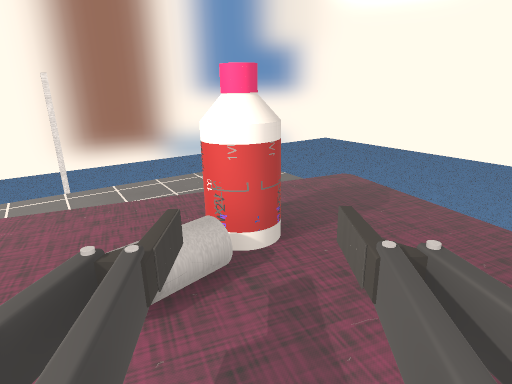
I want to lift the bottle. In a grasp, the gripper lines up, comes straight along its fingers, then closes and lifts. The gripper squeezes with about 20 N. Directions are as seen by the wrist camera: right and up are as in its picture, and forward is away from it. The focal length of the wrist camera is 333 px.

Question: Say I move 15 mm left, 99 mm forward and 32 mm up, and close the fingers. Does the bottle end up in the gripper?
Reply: Yes.

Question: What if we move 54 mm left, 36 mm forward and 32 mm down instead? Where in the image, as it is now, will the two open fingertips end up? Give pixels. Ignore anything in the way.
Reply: [104, 274] and [231, 272]

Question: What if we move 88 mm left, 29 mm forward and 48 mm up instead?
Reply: [39, 137] and [170, 134]
